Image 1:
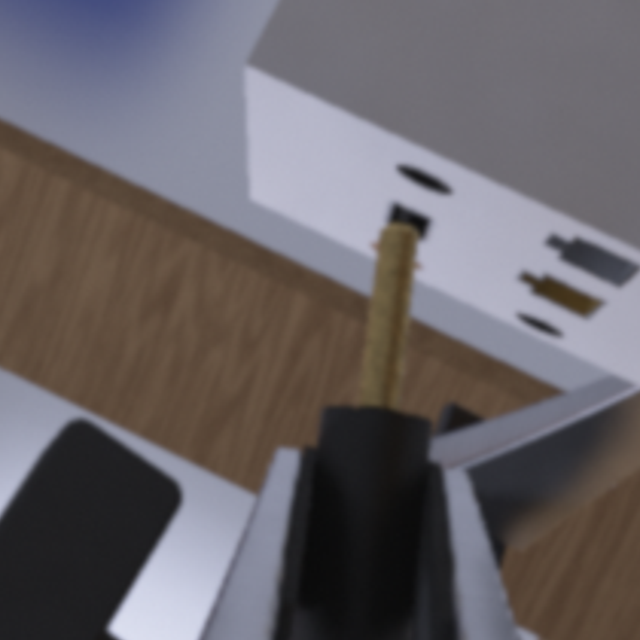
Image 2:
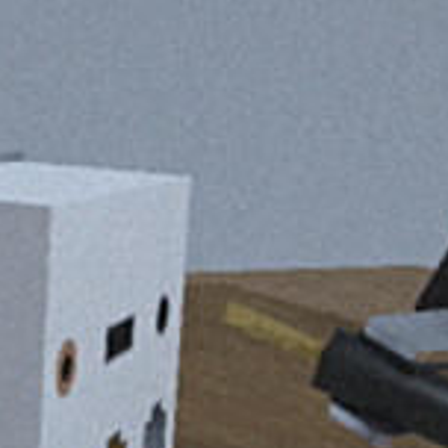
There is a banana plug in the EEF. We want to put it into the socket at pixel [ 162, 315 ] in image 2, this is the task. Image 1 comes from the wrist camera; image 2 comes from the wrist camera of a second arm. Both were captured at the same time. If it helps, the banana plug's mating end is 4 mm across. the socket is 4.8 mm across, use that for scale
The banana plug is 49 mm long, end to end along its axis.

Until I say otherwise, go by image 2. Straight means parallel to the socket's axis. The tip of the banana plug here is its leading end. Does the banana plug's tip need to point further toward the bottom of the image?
Yes
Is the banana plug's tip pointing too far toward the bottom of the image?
No
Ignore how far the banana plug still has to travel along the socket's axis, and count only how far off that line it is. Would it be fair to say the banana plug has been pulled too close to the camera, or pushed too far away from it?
pushed
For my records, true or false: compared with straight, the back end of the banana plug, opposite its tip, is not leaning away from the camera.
False
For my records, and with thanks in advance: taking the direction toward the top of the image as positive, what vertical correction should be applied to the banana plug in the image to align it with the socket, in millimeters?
-1.9 mm
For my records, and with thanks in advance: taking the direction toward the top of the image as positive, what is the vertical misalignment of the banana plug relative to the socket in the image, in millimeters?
+1.9 mm
